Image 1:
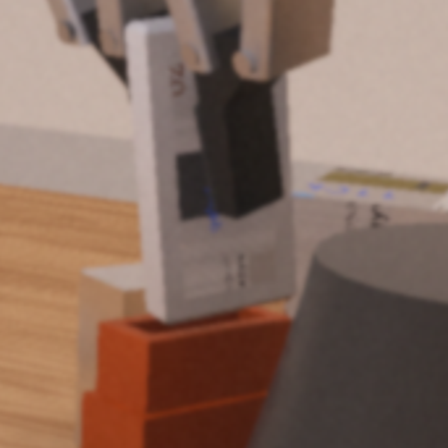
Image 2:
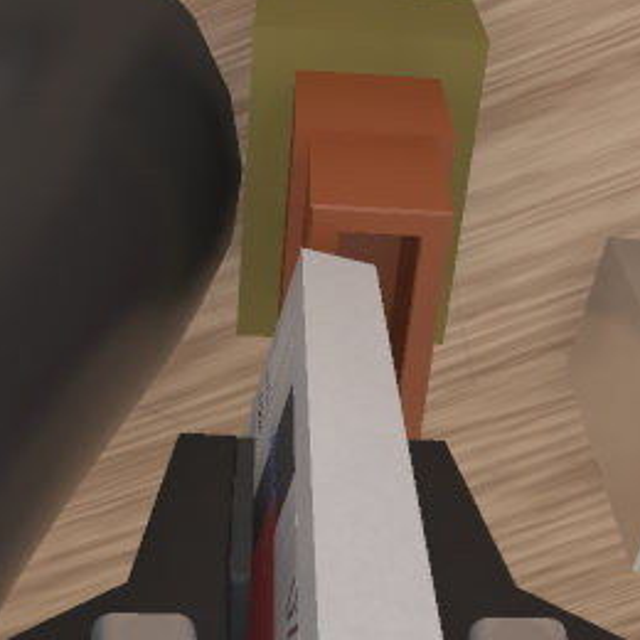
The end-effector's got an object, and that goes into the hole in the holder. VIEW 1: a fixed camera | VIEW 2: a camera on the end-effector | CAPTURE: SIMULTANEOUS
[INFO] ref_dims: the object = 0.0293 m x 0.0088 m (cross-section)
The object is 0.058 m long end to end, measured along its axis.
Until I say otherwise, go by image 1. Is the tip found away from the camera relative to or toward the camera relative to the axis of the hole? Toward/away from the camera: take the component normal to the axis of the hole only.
Toward
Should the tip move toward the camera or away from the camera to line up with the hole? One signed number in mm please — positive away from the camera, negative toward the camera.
6.2
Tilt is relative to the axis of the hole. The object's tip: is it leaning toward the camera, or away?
away
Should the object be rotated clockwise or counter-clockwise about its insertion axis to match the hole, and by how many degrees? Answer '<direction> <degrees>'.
counter-clockwise 12
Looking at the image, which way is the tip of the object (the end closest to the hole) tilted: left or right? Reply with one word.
right
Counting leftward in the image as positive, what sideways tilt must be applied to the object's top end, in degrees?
-6°
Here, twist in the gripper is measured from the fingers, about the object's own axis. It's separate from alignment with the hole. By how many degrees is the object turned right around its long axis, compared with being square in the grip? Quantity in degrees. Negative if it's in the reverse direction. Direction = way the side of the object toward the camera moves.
-12
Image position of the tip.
(222, 307)
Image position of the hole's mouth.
(197, 319)
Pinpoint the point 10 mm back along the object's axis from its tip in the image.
(219, 259)
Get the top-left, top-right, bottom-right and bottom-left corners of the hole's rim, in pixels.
(123, 322), (238, 305), (268, 315), (152, 334)
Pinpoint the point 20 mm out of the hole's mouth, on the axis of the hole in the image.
(201, 223)
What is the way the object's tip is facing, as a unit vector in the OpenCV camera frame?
[0.04, 0.93, 0.36]
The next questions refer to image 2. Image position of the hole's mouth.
(367, 338)
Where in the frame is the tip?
(303, 359)
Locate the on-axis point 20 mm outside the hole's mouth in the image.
(378, 462)
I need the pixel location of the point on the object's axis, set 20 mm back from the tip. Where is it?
(307, 472)
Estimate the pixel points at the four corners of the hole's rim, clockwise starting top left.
(339, 233), (420, 237), (393, 433), (319, 430)
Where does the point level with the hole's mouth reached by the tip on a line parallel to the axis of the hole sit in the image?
(303, 335)
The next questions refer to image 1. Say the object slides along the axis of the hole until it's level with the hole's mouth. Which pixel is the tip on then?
(221, 328)
